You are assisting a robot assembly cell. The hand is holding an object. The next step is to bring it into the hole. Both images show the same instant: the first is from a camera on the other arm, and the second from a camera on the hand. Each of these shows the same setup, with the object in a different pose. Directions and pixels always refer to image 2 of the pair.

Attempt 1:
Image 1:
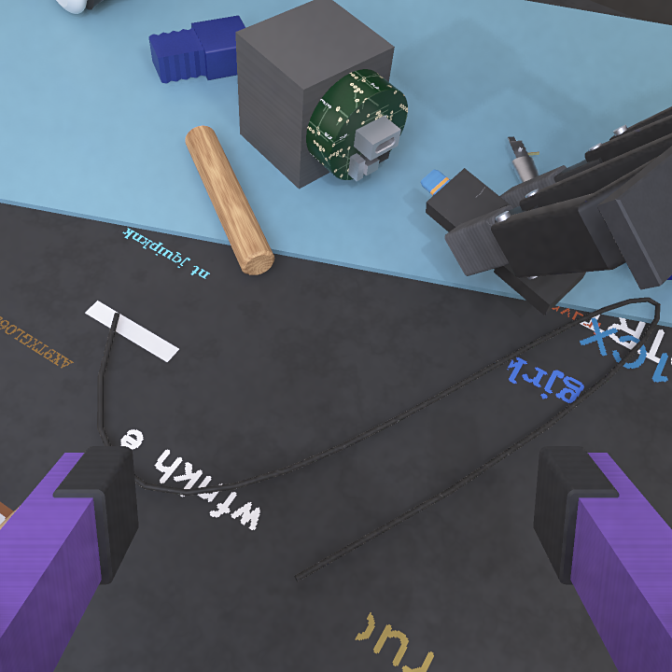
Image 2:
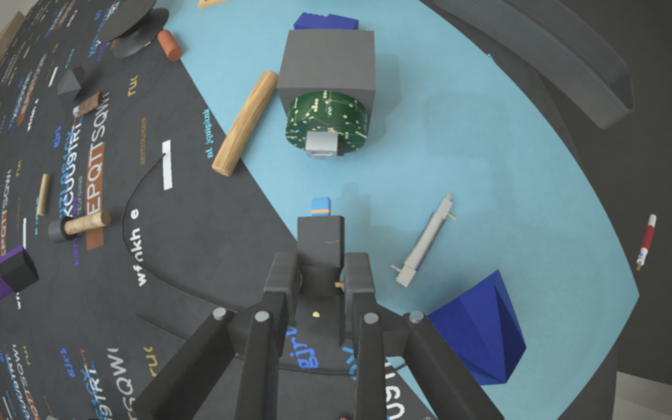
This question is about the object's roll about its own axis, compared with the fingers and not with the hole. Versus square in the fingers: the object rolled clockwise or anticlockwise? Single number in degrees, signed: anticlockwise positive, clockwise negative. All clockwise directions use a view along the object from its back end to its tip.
17
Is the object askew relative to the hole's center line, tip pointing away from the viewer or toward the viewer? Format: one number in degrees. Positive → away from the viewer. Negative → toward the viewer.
-3
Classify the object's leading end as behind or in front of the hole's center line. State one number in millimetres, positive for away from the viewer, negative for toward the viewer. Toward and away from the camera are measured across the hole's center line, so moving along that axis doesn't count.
-0.3
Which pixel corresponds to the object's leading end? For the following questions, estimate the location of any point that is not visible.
x=321, y=197
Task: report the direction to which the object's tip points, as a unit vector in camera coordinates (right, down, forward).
[0.00, -0.99, 0.14]

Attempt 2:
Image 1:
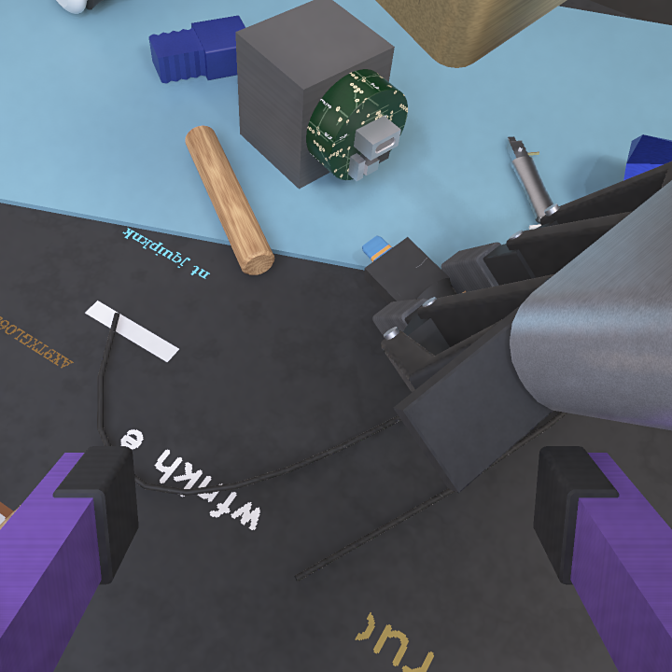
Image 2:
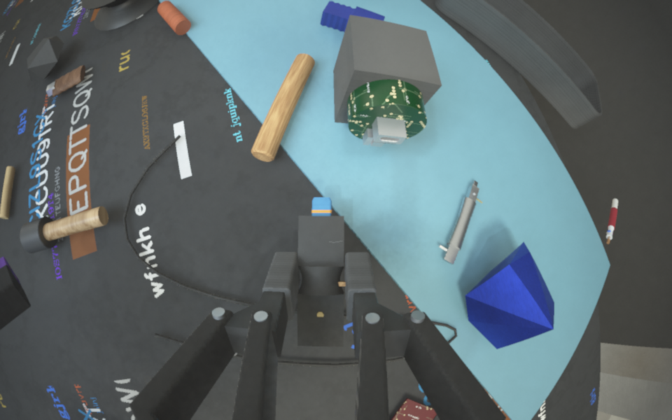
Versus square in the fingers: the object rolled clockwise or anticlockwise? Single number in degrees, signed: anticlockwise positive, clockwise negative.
0
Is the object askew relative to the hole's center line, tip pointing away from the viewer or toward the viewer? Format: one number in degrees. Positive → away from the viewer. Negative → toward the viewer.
-2
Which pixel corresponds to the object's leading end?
x=321, y=197
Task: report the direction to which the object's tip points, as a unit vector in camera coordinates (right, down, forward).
[0.01, -0.99, 0.16]

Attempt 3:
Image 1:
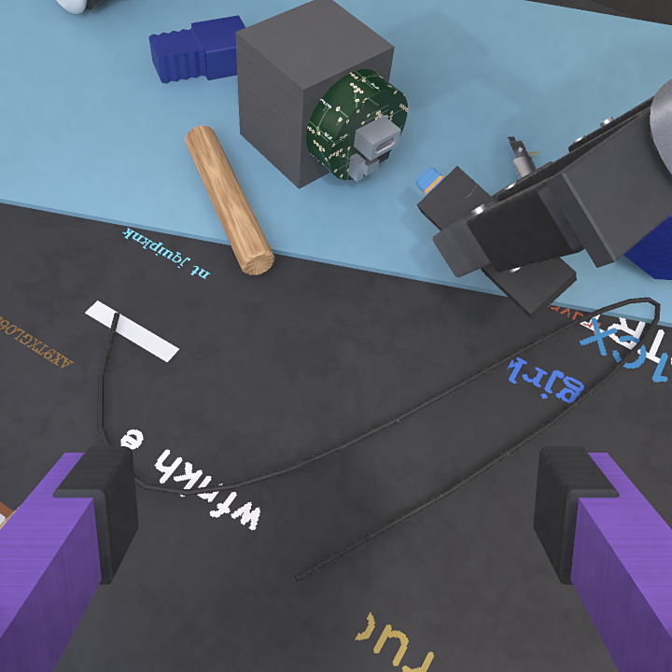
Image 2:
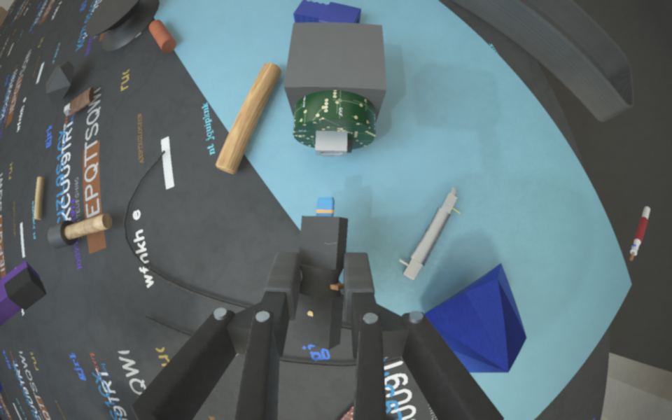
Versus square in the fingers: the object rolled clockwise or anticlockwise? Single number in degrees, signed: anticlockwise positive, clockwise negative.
32
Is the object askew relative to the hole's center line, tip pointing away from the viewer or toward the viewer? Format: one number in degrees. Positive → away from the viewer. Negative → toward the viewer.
-2
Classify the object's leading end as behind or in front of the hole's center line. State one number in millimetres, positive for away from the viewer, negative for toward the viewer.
-2.5
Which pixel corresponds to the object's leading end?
x=326, y=197
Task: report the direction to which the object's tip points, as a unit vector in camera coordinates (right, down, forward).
[0.07, -0.99, 0.09]
